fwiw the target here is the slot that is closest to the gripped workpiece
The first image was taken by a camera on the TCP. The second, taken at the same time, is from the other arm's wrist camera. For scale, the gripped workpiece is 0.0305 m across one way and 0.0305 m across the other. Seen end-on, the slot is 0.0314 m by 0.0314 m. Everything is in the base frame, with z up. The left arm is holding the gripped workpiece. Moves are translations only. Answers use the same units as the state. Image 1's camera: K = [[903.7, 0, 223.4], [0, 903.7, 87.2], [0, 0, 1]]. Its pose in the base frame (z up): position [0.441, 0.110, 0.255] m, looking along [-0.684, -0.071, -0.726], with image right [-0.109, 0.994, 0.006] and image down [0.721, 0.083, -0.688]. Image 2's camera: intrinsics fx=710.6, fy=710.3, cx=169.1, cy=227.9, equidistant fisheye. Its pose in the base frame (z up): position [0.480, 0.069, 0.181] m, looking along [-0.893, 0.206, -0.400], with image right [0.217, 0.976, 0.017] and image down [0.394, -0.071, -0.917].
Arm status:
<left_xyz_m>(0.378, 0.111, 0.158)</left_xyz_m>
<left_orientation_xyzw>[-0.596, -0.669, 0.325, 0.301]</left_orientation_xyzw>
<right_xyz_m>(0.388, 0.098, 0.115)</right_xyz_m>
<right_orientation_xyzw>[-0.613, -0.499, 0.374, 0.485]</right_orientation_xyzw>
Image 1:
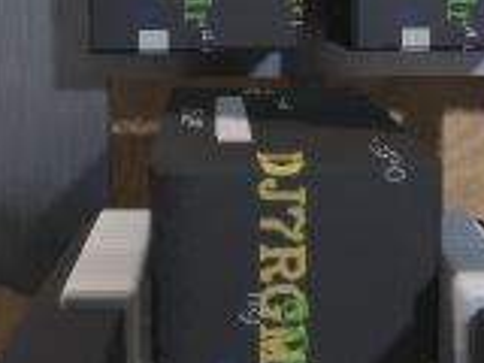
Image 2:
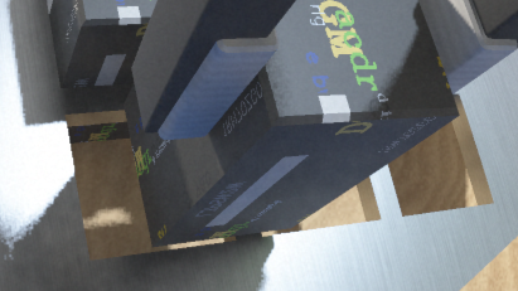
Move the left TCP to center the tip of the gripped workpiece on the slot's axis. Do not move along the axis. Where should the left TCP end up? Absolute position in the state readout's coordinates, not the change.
(0.379, 0.100, 0.159)
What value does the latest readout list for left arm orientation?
[-0.596, -0.669, 0.325, 0.301]
